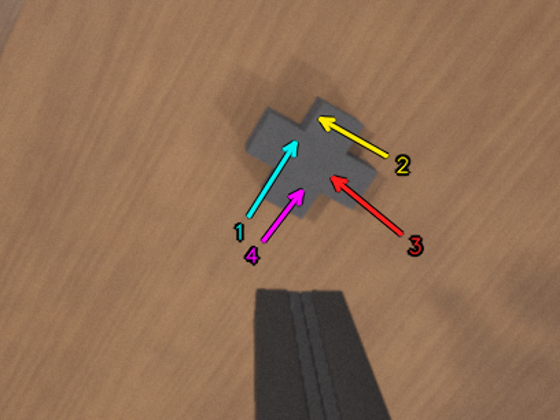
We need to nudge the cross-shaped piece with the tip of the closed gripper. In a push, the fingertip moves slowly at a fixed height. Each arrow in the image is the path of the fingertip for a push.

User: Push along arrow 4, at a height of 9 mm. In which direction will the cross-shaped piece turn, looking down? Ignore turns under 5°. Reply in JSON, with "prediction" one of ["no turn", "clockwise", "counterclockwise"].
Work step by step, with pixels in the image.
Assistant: The push goes from (263, 240) to (301, 191).
In the image, it goes mostly up.
The center of mass is at (309, 157).
The push's line passes right of the center of mass.
Pushing up, right of the center of mass, turns it counterclockwise.
Answer: {"prediction": "counterclockwise"}
